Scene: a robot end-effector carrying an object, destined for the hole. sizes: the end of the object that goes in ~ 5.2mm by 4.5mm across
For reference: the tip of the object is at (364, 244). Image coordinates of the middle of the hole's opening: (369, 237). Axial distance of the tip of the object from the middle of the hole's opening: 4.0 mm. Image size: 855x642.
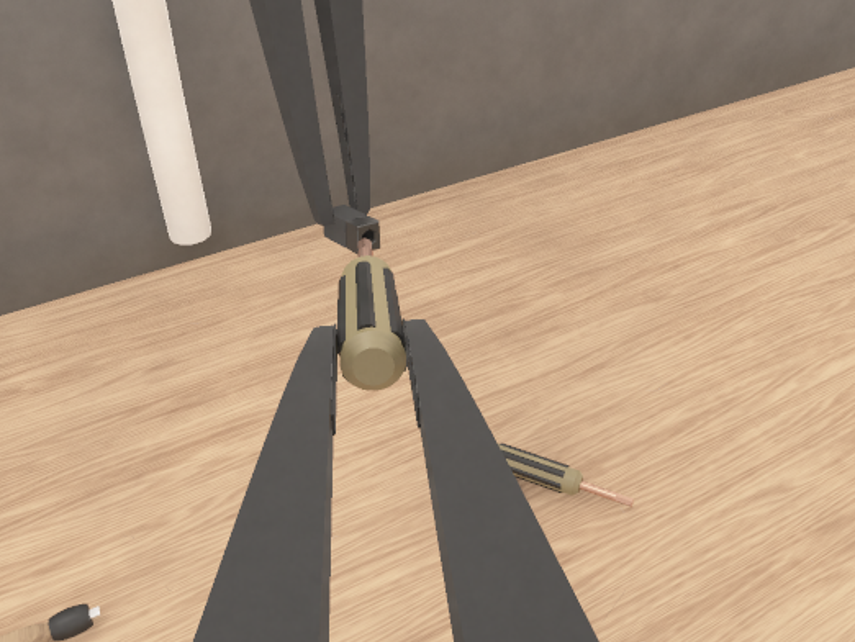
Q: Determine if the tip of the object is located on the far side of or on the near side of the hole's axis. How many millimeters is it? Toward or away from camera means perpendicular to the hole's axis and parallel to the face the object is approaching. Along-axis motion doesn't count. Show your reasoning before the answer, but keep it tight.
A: Tip at (364, 244), hole at (369, 237)
Gap along the axis ≈ 4.0 mm
Pushed straight in, it lands at (358, 241)
Its miss has a component of 8.0 px to the near side
Scale that way ≈ 2.31 px/mm
Offset = 8.0 / 2.31 = 3.5 mm
Answer: Near side, 3.5 mm

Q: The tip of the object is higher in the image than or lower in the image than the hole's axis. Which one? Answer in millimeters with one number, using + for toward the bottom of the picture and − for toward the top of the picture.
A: 2.8

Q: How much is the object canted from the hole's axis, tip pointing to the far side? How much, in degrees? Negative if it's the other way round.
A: 28

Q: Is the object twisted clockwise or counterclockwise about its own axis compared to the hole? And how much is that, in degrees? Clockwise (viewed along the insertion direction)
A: Can't tell exactly from this view: somewhere between 21 deg clockwise and 12 deg counterclockwise. A closer look or another angle would help.

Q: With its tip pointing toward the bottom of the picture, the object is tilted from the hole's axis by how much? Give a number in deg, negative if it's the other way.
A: -15

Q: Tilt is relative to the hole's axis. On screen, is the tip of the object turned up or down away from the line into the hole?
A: up
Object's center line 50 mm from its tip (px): (368, 299)
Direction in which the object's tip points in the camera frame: [-0.10, -0.35, 0.93]
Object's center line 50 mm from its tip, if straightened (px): (457, 292)
